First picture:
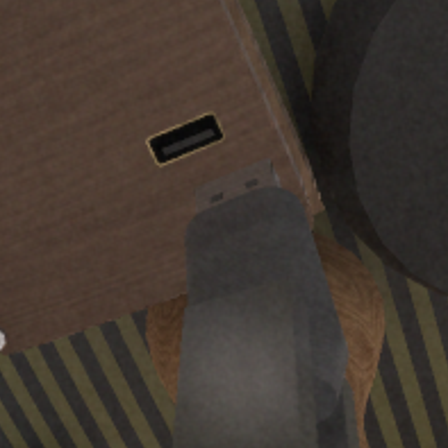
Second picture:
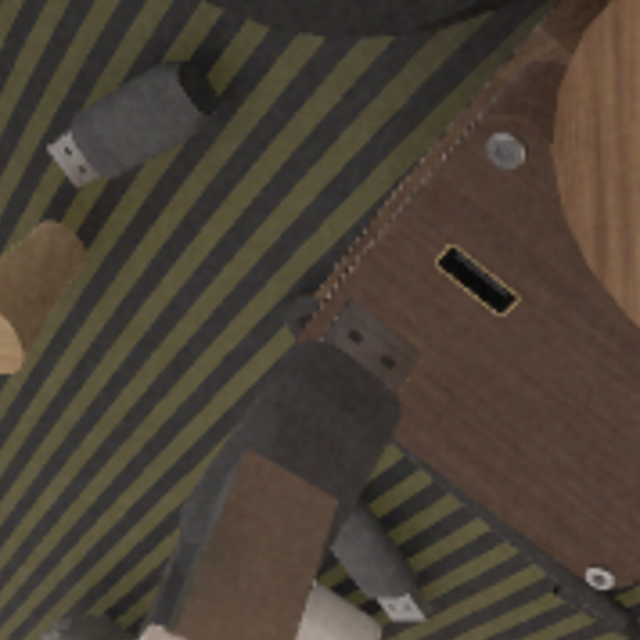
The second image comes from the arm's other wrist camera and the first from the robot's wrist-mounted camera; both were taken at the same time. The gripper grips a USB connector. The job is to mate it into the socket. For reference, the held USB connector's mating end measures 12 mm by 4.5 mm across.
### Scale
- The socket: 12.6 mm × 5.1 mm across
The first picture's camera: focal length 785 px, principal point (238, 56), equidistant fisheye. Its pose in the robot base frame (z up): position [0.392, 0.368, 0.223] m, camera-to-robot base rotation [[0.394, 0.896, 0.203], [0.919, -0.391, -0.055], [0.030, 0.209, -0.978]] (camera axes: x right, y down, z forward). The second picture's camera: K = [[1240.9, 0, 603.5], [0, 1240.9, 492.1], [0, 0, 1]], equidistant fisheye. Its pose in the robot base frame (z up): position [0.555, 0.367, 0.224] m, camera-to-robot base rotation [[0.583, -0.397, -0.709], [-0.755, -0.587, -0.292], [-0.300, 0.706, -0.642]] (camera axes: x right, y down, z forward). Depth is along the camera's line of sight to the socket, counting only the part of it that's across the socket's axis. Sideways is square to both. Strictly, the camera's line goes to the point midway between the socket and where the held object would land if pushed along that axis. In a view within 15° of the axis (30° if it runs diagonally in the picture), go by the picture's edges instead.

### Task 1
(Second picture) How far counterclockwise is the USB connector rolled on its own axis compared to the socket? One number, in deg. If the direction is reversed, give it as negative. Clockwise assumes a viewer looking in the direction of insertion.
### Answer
0
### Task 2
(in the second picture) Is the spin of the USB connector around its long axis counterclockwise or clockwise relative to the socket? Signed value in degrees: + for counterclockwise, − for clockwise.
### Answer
0
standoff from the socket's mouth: 22.8 mm
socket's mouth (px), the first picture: (185, 139)
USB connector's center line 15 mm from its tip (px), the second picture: (335, 401)
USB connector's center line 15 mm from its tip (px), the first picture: (246, 238)
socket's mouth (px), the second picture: (476, 280)
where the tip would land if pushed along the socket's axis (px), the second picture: (445, 236)
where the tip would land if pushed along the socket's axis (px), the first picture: (233, 136)
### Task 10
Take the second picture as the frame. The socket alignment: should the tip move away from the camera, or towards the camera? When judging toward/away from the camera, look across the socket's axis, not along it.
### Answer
away
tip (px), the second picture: (378, 334)
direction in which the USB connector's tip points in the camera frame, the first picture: [-0.09, -0.33, 0.94]
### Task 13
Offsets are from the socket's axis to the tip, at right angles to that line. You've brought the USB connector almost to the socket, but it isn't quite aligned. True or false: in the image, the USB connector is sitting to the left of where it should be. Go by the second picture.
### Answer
True
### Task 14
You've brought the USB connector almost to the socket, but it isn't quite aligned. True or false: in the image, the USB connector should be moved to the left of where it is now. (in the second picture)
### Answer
False
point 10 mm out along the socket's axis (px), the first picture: (183, 158)
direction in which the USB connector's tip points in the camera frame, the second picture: [0.22, -0.64, 0.74]
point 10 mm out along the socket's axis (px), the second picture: (450, 322)
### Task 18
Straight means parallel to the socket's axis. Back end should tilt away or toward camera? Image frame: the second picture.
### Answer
away
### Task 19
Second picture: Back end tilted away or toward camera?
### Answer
toward
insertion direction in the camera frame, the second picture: [0.30, -0.71, 0.64]
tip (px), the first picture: (236, 184)
